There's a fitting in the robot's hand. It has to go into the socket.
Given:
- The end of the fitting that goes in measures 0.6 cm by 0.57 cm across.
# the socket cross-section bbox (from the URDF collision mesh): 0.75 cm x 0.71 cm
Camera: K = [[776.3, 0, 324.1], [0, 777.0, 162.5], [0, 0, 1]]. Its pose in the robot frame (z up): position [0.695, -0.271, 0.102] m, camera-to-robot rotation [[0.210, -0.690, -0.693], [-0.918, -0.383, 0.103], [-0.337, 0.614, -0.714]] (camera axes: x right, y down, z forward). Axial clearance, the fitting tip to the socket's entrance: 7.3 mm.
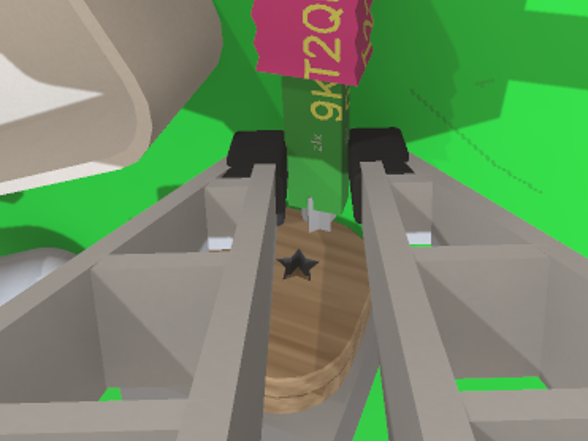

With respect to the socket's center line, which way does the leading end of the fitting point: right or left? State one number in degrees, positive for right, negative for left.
4

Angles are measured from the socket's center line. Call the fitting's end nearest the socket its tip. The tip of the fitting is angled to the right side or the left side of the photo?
It is angled to the right side.

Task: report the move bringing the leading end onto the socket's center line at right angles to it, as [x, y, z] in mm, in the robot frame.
[-0.3, 1.9, 5.0]

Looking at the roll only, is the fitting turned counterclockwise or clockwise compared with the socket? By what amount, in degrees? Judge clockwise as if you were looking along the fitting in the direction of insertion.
Counterclockwise, 4°

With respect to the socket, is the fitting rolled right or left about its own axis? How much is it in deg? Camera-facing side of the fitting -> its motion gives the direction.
Right, 4°

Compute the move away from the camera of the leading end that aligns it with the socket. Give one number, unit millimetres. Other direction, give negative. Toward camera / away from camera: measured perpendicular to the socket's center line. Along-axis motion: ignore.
-4

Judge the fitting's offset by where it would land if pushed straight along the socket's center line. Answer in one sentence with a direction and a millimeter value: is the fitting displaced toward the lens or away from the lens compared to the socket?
It is displaced 4 mm away from the lens.

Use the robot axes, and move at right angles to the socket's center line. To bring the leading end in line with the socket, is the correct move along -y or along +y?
+y

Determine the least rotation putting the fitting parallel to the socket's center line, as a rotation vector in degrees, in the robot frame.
[0, 0, -4]

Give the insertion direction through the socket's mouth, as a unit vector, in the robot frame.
[-0.99, -0.17, 0.00]

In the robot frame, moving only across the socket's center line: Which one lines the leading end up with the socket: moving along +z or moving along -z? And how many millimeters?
+z, 5 mm
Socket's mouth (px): [297, 265]
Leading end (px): [319, 222]
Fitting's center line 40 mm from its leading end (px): [314, 25]
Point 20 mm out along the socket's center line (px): [301, 185]
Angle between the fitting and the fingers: 70°
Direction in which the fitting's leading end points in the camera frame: [0.01, 0.76, 0.65]
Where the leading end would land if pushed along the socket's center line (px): [317, 249]
